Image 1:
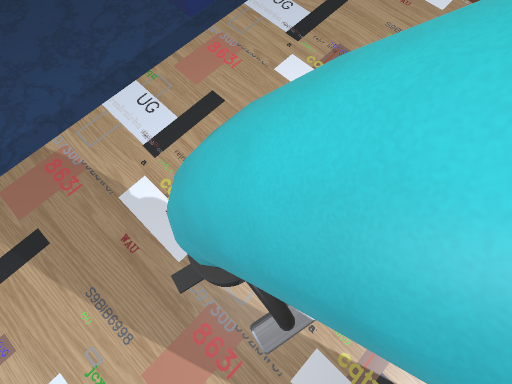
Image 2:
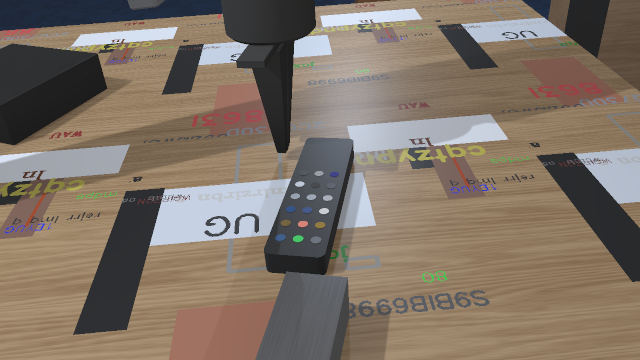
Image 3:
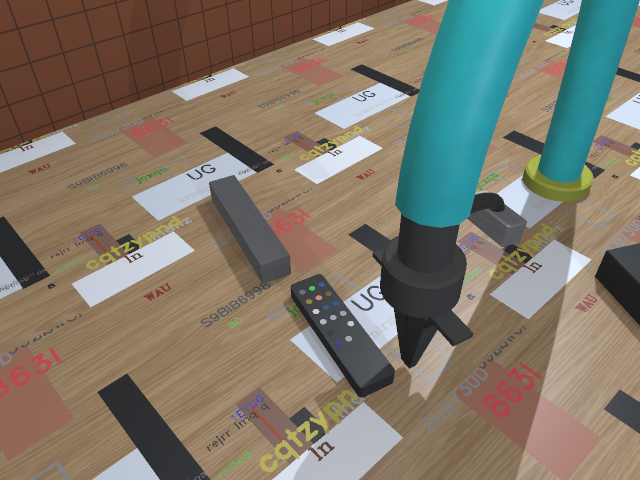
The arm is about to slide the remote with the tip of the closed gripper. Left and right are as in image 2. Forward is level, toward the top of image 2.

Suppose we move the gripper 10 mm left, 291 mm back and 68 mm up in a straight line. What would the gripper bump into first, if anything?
Nothing
